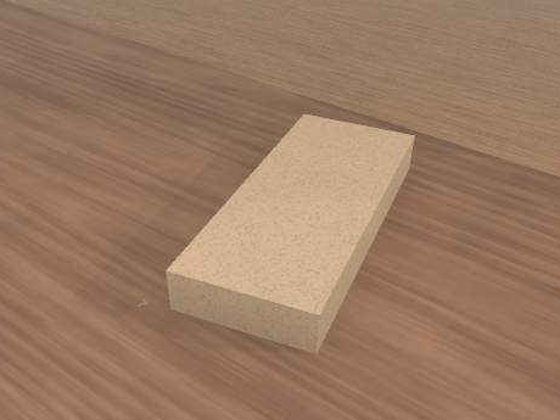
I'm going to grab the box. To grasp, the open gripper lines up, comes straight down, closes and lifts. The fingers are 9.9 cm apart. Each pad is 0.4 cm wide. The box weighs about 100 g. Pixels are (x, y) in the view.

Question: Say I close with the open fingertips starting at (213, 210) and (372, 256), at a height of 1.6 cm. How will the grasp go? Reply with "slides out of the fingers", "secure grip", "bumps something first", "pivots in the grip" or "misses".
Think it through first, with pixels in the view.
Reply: Way in: clear.
The fingers overlap it by 1.0 cm from their tips.
Width at the pads: 8.0 cm
Once gripped, the pads press on it head-on.
Weight: about 100 g
Center of mass: (309, 210), 3.0 cm horizontally from the middle of where it's gripped
The pads can hold that.
Answer: secure grip
